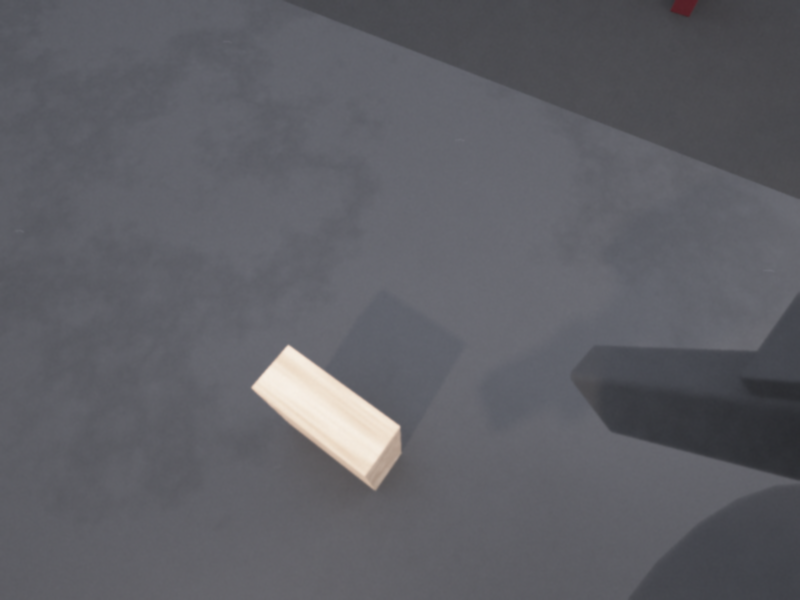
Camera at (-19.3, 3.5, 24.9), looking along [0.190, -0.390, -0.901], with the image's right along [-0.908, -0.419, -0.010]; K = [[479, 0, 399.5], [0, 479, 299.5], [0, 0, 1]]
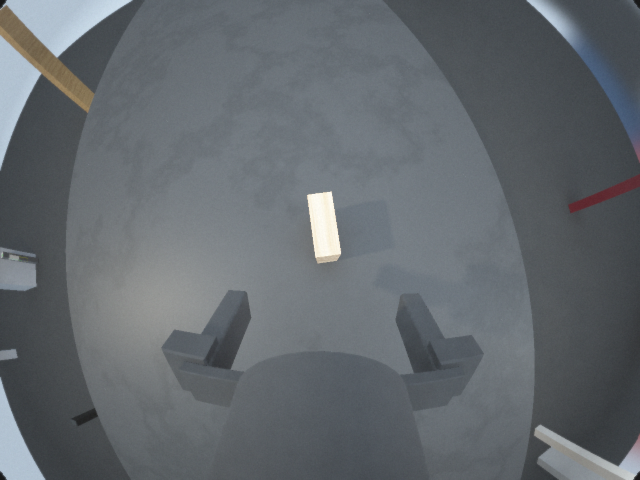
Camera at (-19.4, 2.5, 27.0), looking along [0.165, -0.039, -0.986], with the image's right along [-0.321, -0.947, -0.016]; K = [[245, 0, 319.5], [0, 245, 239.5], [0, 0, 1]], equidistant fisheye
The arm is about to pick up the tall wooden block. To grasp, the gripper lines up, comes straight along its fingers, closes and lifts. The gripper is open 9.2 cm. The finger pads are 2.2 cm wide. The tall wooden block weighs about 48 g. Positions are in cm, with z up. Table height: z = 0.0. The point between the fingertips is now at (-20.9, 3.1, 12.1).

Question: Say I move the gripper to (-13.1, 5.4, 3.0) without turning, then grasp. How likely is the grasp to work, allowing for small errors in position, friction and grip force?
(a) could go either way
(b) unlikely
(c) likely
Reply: b

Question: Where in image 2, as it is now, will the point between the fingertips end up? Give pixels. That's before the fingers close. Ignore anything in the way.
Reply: (276, 231)
